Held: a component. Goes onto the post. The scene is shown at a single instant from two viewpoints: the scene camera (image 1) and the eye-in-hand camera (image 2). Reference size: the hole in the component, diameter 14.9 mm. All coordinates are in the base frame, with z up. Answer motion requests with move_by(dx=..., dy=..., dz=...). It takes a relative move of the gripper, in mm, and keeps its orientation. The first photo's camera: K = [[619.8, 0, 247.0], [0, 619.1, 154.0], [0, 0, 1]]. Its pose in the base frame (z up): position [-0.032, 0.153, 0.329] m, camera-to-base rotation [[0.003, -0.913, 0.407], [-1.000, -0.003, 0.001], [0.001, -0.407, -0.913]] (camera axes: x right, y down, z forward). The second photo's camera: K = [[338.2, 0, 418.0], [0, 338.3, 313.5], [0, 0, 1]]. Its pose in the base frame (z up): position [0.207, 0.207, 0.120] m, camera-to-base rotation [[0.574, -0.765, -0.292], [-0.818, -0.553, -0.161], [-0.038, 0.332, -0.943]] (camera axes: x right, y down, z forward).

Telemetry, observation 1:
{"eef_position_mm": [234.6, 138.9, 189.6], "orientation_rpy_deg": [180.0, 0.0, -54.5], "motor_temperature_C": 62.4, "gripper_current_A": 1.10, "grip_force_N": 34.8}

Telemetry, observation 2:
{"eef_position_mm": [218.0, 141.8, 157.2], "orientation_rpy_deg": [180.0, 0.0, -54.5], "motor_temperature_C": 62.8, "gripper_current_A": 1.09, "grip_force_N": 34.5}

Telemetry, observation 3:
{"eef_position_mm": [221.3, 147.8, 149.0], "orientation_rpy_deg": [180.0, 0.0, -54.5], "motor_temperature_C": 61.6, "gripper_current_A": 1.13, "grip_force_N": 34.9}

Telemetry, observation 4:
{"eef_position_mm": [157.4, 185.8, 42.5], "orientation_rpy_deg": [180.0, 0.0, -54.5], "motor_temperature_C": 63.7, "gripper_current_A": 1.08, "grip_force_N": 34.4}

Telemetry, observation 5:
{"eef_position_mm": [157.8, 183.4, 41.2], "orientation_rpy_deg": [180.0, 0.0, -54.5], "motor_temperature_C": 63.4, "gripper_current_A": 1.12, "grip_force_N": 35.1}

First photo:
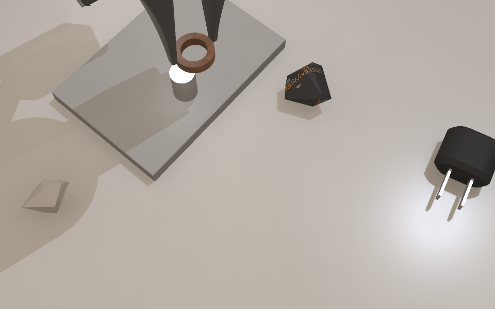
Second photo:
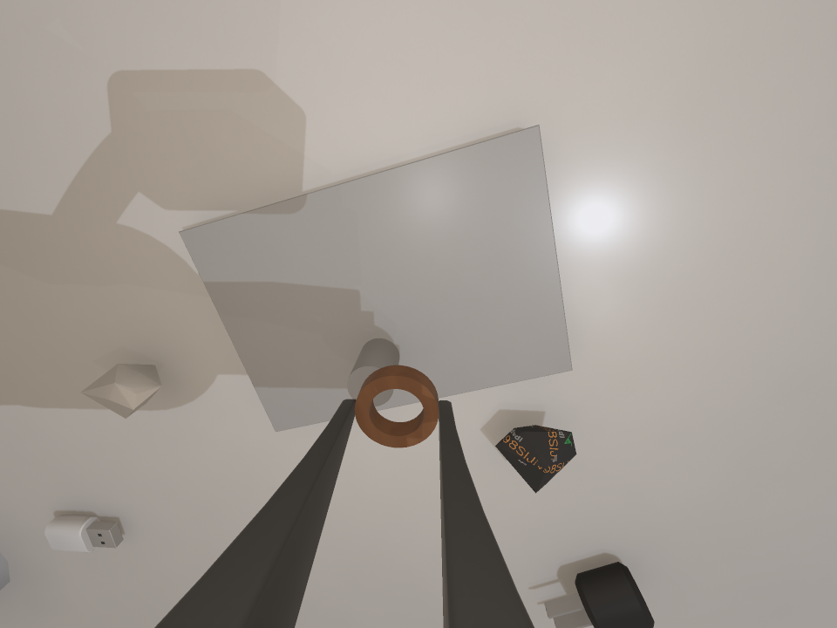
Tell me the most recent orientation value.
[180.0, 0.0, -54.5]
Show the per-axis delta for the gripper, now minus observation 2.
[-60.2, 41.6, -116.0]
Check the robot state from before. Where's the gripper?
[157.8, 183.4, 41.2]
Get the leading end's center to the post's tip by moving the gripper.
move_by(dx=-5.9, dy=7.5, dz=-7.5)
